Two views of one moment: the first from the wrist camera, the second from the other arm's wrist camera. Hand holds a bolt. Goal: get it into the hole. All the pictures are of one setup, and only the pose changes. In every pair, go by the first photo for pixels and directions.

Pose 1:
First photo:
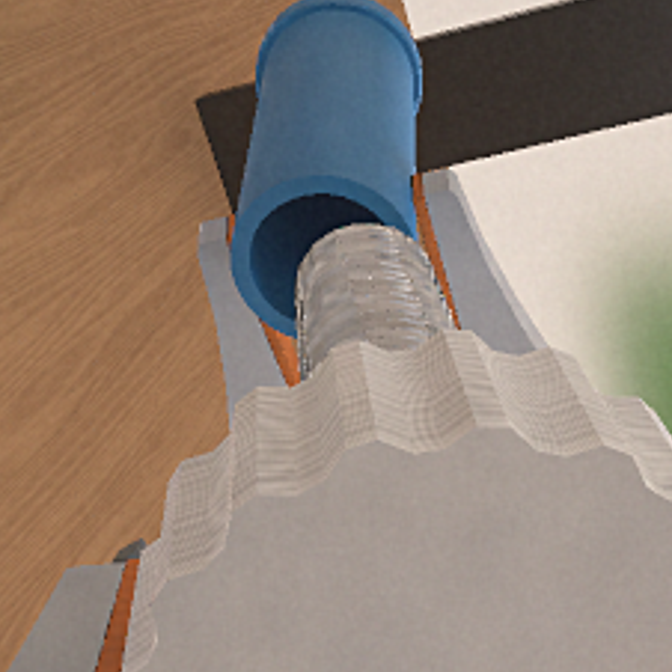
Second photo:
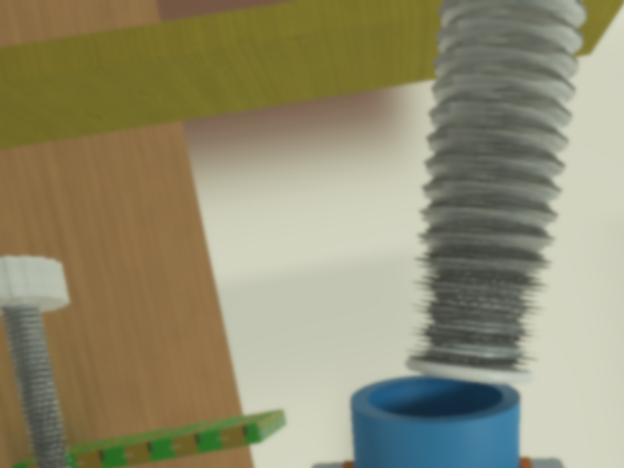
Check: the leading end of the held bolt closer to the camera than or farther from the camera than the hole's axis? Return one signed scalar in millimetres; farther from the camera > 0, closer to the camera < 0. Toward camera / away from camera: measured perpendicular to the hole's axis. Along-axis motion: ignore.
1.8
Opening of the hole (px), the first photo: [324, 262]
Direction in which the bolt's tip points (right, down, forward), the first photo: [-0.13, -0.44, 0.89]

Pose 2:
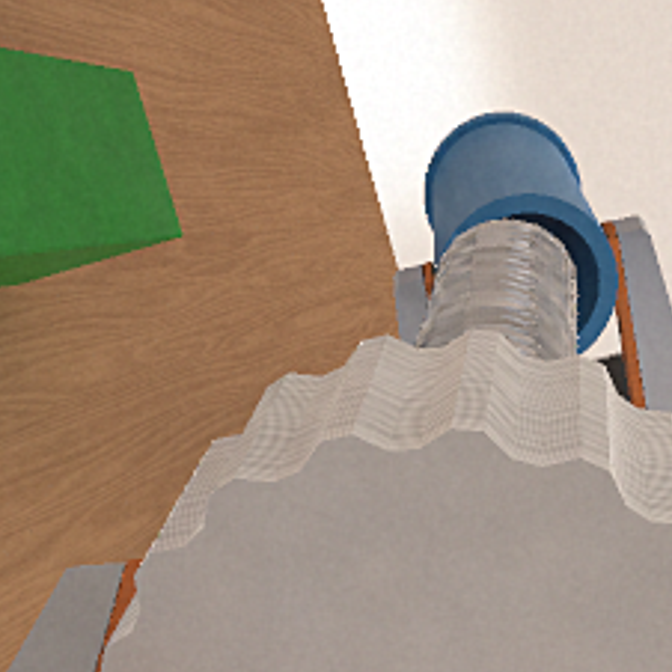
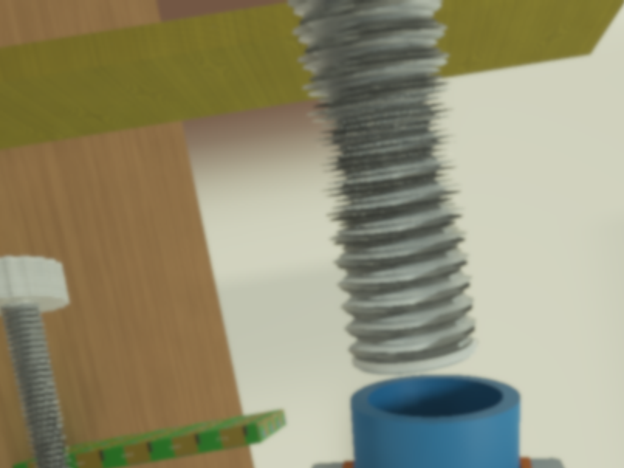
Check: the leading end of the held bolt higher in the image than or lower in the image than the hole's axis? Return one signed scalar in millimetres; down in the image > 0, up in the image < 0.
-1.2
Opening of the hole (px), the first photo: [527, 285]
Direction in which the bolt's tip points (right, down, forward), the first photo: [0.06, -0.44, 0.89]
